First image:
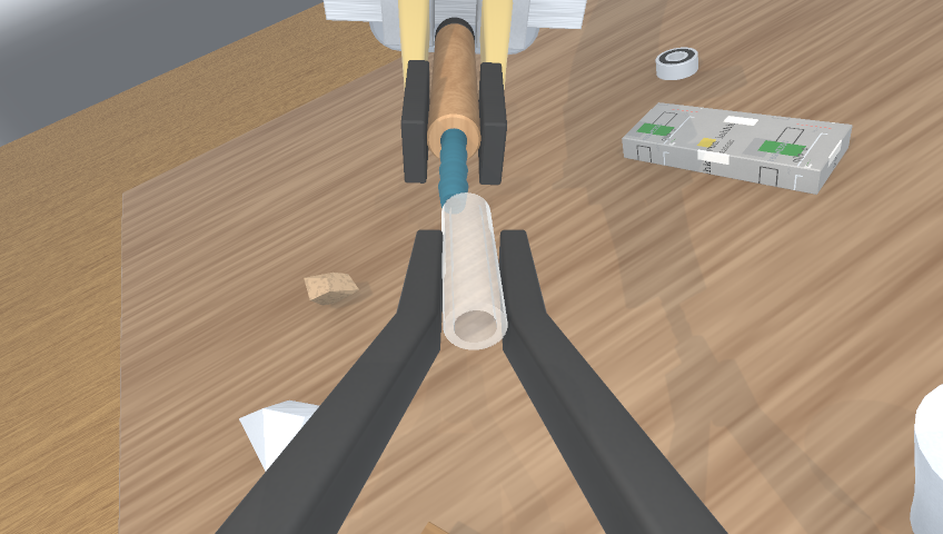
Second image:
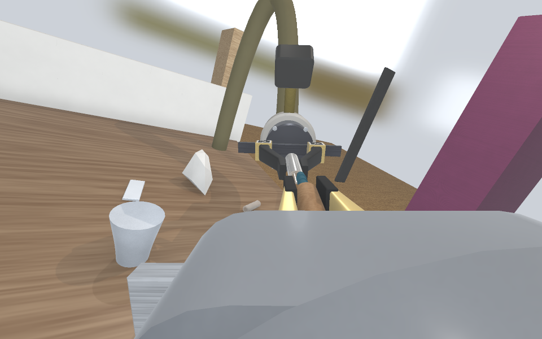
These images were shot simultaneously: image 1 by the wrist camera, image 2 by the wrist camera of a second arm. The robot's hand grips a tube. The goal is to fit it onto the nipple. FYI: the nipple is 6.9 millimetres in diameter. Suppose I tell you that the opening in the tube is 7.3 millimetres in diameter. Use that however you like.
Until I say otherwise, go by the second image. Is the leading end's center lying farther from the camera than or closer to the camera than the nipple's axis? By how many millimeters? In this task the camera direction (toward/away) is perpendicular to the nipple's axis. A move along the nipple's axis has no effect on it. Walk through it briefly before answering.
The second image: leading end at (296, 177), nipple at (300, 175)
The first image: leading end at (465, 213), nipple at (453, 204)
Let g be the gap along the axis, d the offset away from the second image's camera, and s the offset to the right in the second image
s ≈ -3.2 mm
In the second image it looks -0.9 mm out along the axis: 0.37 g - 0.93 d - 0.02 s = -0.9
In the first image it looks 2.0 mm out along the axis: 0.57 g + 0.8 d - 0.22 s = 2.0
Solving: g = 0.5 mm, d = 1.2 mm
=> Farther, 1.2 mm

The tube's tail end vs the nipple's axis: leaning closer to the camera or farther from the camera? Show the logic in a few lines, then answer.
Leading end at (296, 177)
30 mm back along its center line: (292, 161)
If it were straight, that would be at (293, 164)
The difference has a component of 2.7 px closer to the camera
At about 1.14 px/mm, that's 2.7 / 1.14 = 2.4 mm
Its tail end leans asin(2.4 / 30) = 5° that way, so its leading end points farther from the camera
=> Closer

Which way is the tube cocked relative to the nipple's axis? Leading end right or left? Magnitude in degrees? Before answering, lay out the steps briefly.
Leading end at (296, 177)
30 mm back along its center line: (292, 161)
If it were straight, that would be at (293, 164)
The difference has a component of 0.4 px left
At about 1.21 px/mm, that's 0.4 / 1.21 = 0.3 mm
Its tail end leans asin(0.3 / 30) = 1° that way, so its leading end points right
=> Right, 1 degree

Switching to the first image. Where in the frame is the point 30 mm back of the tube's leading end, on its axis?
(473, 302)

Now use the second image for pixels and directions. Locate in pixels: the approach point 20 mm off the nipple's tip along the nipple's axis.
(297, 165)

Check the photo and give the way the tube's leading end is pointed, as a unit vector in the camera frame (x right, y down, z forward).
[0.01, 0.41, -0.91]

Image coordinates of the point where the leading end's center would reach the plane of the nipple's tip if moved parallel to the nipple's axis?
(296, 177)

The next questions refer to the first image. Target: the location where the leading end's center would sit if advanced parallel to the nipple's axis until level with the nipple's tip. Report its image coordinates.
(465, 212)

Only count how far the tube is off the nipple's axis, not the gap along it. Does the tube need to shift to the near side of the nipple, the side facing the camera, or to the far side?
near

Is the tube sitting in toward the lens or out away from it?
out
